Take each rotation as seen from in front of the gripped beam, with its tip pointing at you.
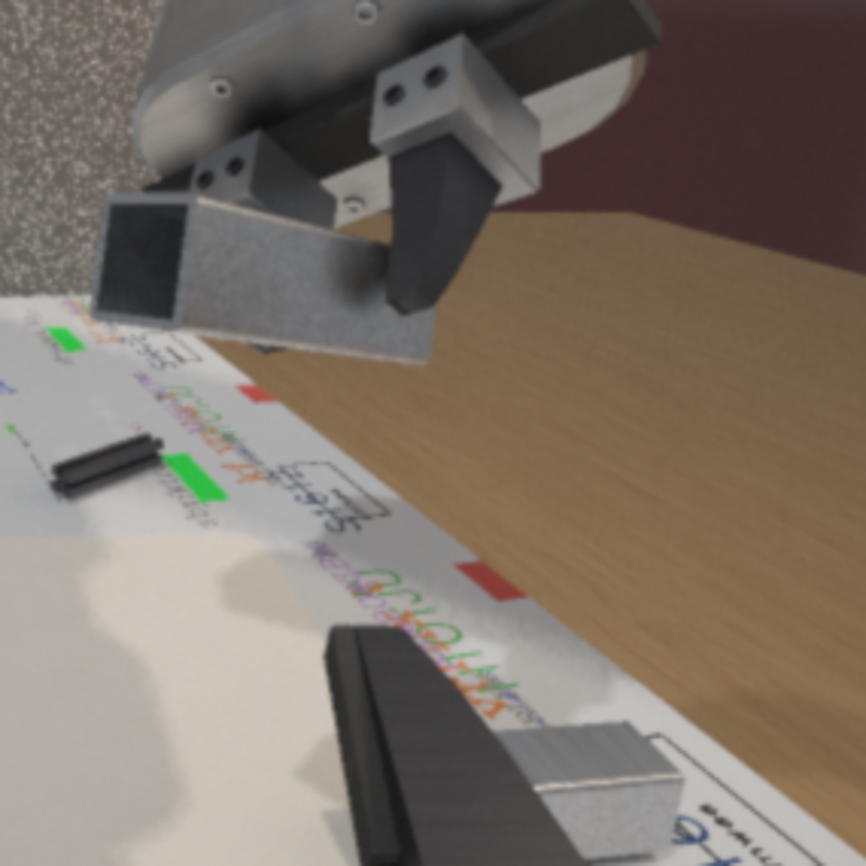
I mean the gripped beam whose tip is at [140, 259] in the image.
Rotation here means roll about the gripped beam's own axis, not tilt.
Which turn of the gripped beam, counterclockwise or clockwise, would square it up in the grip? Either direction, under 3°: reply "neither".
counterclockwise
